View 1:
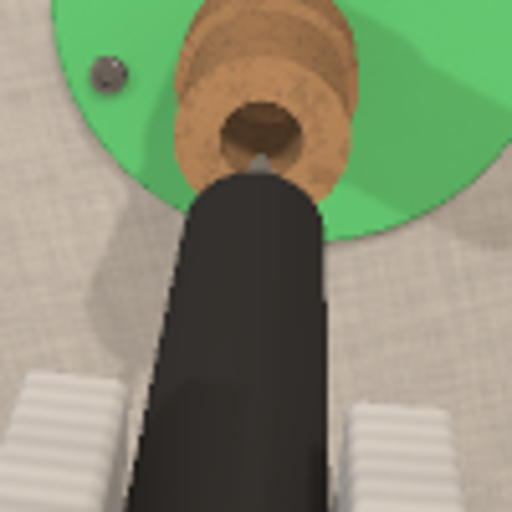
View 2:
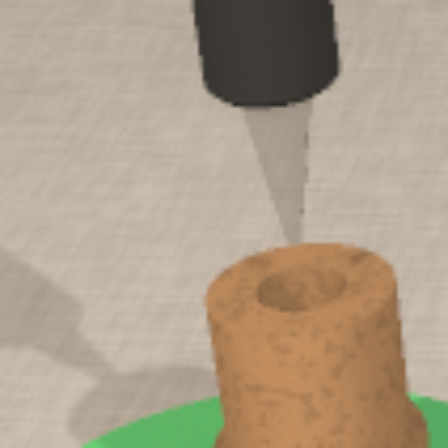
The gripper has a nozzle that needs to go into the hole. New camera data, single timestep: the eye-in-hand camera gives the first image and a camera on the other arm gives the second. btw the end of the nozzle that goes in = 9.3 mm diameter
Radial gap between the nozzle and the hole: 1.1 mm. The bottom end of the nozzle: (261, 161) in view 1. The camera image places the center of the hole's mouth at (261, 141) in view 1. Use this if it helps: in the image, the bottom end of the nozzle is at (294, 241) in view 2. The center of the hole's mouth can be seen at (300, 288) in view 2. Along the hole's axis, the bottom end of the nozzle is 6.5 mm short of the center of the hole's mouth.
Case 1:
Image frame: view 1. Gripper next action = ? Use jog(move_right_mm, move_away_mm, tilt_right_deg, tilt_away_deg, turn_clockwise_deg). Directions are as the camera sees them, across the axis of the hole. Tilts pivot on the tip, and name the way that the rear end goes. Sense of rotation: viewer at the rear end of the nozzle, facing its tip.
jog(-0.2, -0.2, 0, 0, 0)
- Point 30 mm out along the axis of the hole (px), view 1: (252, 239)
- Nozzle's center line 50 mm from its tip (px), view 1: (241, 363)
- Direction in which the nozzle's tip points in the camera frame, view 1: [0.04, -0.35, 0.94]
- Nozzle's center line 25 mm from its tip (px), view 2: (269, 54)
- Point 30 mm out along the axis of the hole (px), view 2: (271, 66)
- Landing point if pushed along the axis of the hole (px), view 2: (300, 287)
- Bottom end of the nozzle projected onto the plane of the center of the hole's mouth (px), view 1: (262, 142)
